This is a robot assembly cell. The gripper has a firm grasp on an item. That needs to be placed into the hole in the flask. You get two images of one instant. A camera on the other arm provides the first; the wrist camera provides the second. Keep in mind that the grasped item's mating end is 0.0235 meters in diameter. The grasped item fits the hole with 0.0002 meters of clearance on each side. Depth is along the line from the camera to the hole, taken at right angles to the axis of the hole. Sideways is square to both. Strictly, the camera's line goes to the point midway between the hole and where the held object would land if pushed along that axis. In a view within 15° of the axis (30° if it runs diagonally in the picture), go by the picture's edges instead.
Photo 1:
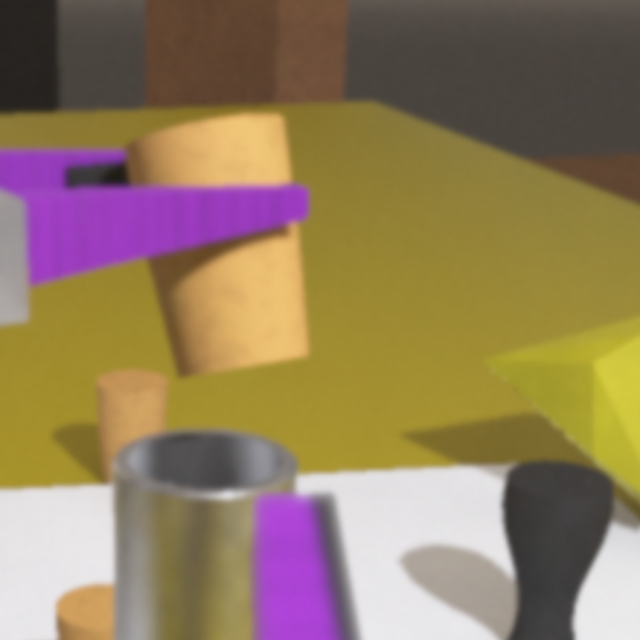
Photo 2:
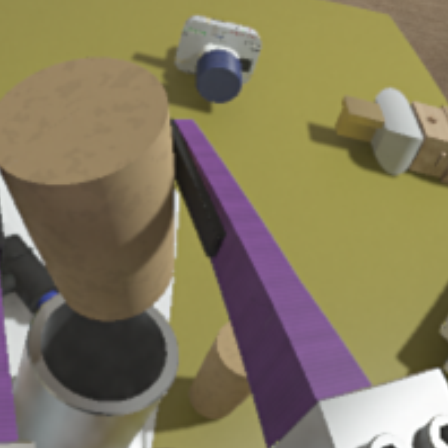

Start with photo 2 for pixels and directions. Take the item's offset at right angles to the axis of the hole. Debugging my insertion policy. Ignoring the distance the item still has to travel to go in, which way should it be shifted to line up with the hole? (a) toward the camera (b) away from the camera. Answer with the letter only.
a

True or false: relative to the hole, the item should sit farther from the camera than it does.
False

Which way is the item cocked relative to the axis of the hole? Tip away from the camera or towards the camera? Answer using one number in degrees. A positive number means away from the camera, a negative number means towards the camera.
+11

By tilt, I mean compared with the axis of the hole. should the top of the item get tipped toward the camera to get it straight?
no

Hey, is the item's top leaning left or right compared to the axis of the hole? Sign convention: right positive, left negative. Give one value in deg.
-18

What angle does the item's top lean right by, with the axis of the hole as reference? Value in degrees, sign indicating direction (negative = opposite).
-18
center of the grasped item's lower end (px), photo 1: [243, 366]
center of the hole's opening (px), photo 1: [204, 459]
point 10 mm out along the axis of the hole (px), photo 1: [205, 399]
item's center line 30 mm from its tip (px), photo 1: [210, 175]
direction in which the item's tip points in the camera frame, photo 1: [0.17, 0.98, 0.03]
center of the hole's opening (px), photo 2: [104, 345]
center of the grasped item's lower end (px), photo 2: [115, 269]
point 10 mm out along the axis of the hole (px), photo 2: [117, 314]
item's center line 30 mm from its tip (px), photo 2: [84, 148]
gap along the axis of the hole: 14.2 mm
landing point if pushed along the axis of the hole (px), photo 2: [98, 316]
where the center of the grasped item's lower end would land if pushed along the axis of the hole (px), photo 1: [241, 452]
